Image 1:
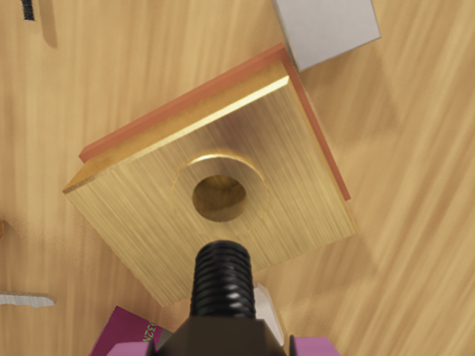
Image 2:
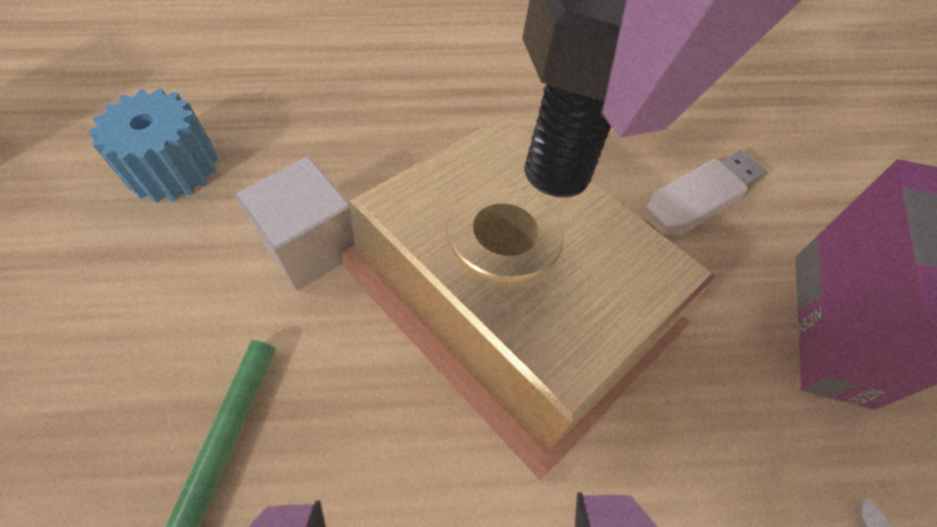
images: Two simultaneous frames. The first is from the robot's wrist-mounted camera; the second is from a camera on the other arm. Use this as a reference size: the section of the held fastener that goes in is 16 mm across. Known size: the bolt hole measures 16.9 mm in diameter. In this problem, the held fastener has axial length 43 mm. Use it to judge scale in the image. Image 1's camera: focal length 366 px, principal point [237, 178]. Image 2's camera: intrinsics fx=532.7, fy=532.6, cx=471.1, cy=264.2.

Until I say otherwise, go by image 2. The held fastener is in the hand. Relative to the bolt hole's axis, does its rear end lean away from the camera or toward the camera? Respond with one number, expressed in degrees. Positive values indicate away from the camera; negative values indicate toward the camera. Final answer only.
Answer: +2
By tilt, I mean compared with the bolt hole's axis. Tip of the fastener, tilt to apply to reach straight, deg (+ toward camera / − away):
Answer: -2°
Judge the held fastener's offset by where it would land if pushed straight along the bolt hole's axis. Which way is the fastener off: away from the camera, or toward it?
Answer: away
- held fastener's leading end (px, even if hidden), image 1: [223, 260]
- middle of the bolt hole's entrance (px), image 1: [219, 199]
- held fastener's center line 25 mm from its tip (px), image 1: [222, 337]
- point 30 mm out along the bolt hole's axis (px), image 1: [213, 267]
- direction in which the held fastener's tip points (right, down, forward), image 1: [-0.03, -0.49, 0.87]
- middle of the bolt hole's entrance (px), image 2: [506, 228]
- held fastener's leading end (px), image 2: [556, 175]
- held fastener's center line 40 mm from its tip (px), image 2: [610, 6]
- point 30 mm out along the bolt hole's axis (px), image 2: [528, 137]
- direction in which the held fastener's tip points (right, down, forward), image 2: [-0.11, 0.60, 0.79]
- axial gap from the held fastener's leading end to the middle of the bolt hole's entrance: 16 mm
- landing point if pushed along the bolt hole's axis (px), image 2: [542, 218]
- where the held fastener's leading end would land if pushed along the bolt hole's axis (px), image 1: [225, 227]
